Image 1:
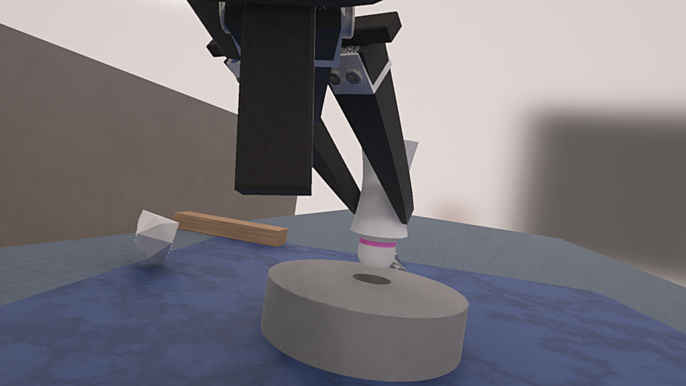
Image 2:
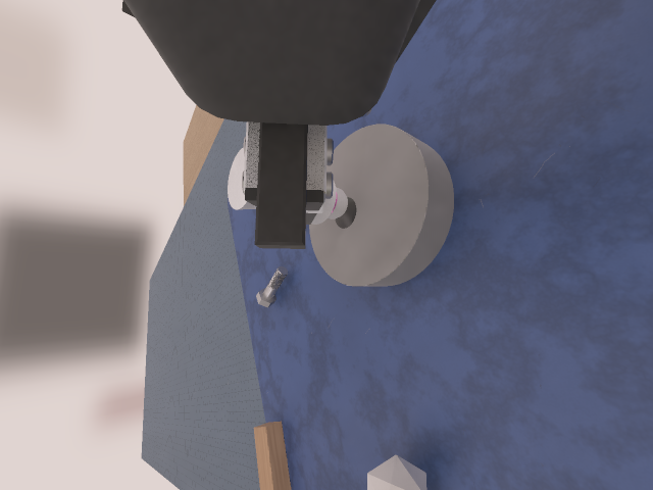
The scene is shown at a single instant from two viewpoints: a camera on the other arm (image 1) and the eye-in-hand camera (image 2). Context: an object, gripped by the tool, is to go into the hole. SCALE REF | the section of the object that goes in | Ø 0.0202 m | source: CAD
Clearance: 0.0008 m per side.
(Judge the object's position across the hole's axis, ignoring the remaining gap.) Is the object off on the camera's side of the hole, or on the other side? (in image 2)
the camera's side
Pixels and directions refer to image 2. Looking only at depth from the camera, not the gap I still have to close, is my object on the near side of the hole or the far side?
It's on the near side.
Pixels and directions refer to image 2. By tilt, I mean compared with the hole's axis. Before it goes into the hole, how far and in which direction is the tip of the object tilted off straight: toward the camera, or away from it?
3° away from the camera
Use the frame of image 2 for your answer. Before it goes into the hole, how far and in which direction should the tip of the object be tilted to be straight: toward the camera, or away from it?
3° toward the camera
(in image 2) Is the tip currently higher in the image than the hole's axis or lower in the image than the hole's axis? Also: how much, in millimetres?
4 mm higher
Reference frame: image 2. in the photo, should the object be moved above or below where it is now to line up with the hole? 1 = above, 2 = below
2
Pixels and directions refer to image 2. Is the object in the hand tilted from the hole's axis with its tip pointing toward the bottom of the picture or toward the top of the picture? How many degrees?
1 degree down
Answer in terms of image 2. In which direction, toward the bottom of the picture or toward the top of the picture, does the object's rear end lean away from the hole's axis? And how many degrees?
1 degree up
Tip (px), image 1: (375, 263)
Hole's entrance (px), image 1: (371, 278)
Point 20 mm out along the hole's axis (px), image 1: (376, 243)
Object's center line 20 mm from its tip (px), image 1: (379, 227)
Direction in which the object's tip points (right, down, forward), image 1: [-0.11, 0.99, 0.07]
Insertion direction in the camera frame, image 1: [-0.14, 0.99, 0.02]
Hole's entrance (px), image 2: (345, 212)
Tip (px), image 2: (338, 204)
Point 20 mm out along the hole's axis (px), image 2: (322, 207)
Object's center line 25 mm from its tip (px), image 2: (308, 196)
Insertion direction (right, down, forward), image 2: [0.78, 0.09, 0.62]
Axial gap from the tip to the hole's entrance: 10 mm
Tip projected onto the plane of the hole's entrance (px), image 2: (349, 207)
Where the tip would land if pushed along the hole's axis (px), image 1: (372, 281)
